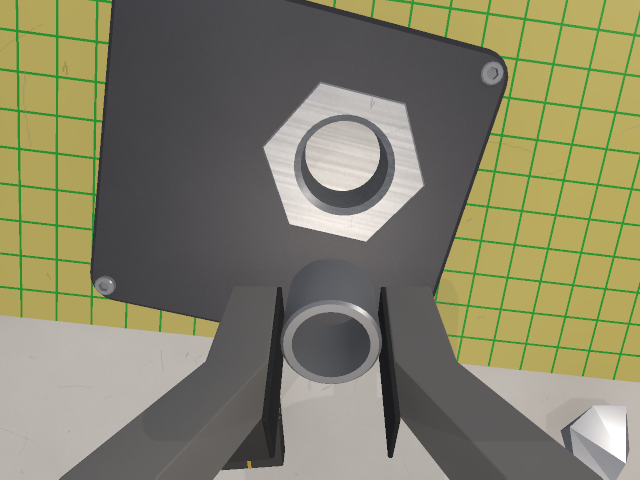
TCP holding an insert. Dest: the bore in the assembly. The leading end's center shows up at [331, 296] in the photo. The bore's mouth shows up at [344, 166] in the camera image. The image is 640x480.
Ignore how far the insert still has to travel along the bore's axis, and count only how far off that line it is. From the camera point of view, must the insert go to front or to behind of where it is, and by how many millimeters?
To front, 30.6 mm

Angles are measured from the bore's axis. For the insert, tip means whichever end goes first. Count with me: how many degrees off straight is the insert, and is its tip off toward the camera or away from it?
4.7 degrees, toward the camera.

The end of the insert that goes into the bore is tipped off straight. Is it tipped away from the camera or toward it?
toward

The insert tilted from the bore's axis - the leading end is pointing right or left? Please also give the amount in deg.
0.3° right
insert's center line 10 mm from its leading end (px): [331, 319]

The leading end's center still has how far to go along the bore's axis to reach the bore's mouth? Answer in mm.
Can't tell exactly when looking along the axis: probably 4 to 16 mm. A look from the side would help.
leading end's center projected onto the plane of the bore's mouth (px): [331, 283]
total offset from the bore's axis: 31.0 mm
